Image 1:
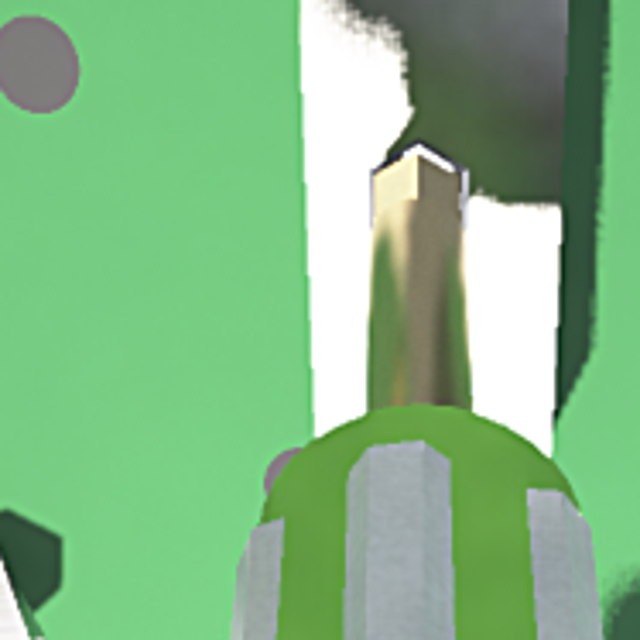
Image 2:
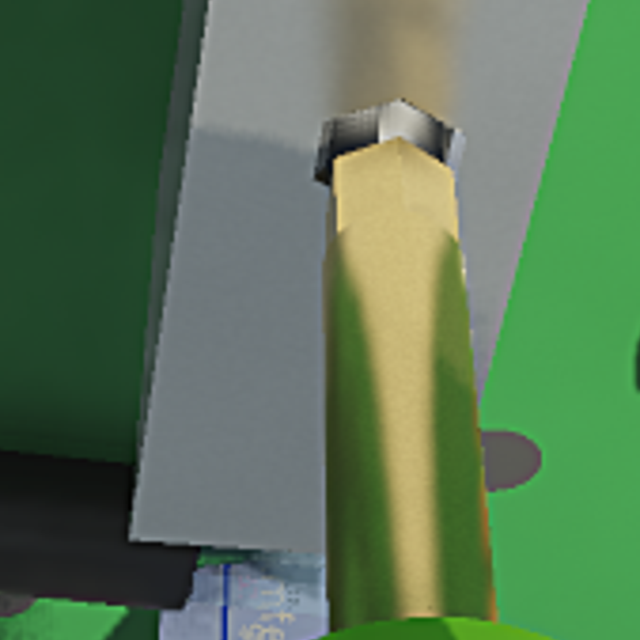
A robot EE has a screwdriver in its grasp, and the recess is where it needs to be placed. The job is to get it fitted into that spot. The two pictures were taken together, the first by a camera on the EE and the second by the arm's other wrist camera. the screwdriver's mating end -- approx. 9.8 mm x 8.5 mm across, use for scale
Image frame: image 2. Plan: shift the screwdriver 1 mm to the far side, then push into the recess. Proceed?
No. That move goes the wrong way. Swing the screwdriver's tail end 13.2° to the far side, pivoting on its tip. Move the screwdriver 1 mm to the near side. Then slide it straight in.
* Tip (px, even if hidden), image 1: (417, 196)
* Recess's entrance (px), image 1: (418, 202)
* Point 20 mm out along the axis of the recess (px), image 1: (417, 255)
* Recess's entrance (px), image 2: (389, 157)
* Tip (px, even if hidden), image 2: (388, 188)
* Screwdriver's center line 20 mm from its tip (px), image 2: (398, 359)
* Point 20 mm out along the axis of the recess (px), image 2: (390, 375)
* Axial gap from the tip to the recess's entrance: 2 mm
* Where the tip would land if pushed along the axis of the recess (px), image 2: (388, 166)
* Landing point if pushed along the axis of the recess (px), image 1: (417, 191)
